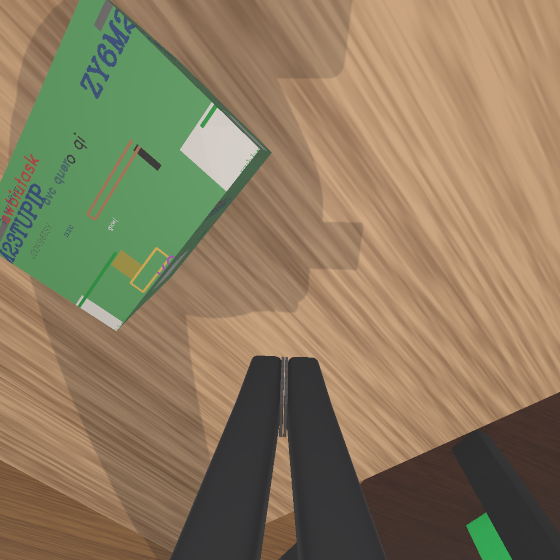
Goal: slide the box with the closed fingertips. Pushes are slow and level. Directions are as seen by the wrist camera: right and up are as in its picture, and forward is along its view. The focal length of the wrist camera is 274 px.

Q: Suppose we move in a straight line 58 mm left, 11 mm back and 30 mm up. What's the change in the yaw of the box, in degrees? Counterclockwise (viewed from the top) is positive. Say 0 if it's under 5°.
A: -36

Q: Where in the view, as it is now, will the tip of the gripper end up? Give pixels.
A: (71, 275)

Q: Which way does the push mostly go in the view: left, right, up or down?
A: left

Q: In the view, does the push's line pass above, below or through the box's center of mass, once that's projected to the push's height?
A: Below it

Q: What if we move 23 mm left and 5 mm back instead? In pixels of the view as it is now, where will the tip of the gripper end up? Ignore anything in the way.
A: (205, 377)

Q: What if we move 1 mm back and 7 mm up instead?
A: (284, 351)
